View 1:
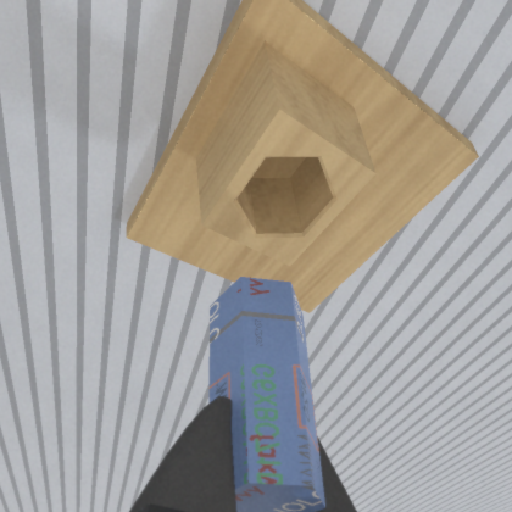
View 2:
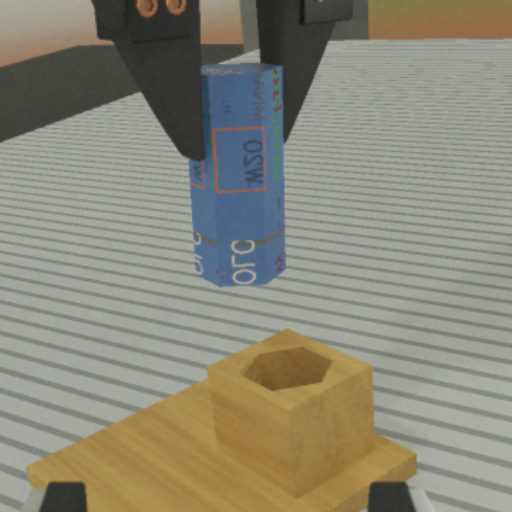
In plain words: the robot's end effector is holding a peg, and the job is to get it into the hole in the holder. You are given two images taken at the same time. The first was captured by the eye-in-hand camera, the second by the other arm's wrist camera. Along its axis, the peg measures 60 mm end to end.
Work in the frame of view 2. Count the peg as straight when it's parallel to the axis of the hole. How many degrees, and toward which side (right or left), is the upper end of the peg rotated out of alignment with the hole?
4° to the right
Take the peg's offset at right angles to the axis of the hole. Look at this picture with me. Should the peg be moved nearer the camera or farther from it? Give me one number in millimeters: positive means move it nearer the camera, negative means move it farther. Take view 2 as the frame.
+15 mm
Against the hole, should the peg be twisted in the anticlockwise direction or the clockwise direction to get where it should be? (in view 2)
anticlockwise
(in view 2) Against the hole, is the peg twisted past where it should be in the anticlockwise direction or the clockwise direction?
clockwise
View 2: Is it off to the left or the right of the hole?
left
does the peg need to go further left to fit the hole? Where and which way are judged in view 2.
no
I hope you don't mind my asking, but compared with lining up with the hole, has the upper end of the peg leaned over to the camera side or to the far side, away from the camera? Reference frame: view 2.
Far side
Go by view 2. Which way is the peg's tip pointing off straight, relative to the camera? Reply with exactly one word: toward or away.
toward
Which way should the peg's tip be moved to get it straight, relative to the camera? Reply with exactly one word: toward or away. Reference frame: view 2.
away
